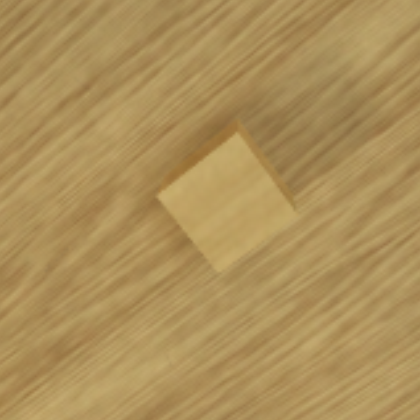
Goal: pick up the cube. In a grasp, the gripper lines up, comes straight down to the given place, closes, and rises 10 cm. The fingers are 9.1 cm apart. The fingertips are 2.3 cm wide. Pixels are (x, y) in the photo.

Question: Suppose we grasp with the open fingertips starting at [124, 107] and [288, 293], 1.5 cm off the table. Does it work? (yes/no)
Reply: yes
